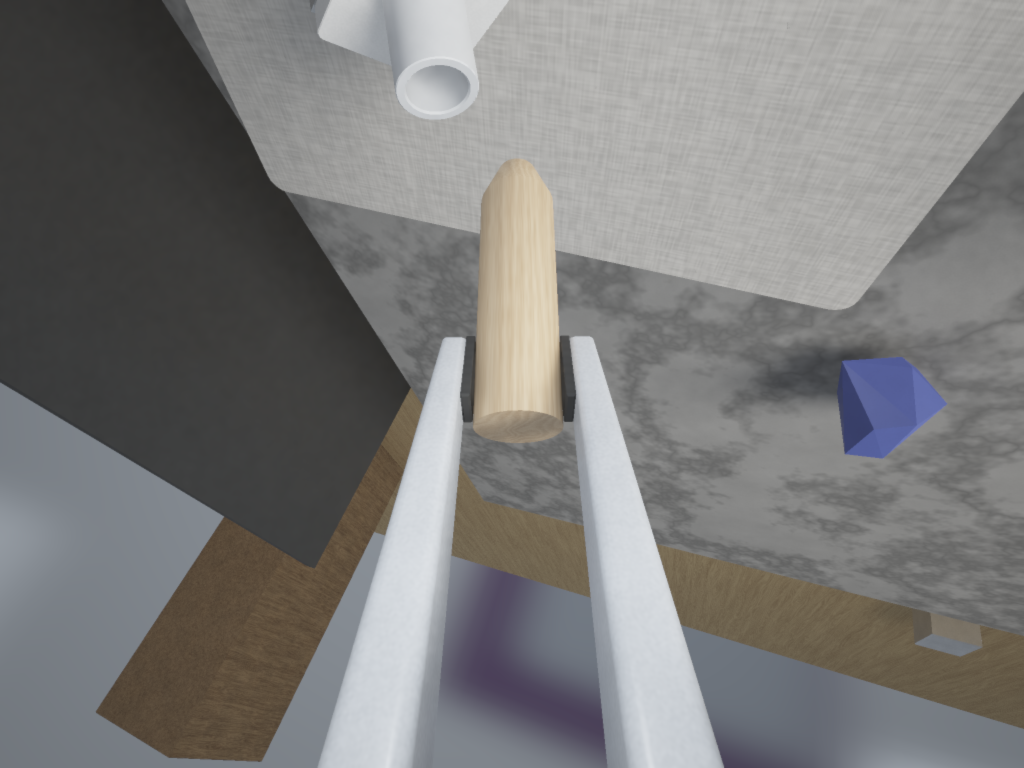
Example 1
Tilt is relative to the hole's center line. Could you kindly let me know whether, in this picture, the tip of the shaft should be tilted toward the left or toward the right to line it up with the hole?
The tip should be tilted toward the left.
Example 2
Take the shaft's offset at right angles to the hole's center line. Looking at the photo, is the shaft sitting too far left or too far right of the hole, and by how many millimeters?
Too far right, 21.3 mm
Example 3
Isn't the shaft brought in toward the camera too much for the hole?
Yes
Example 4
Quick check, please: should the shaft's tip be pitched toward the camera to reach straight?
Yes
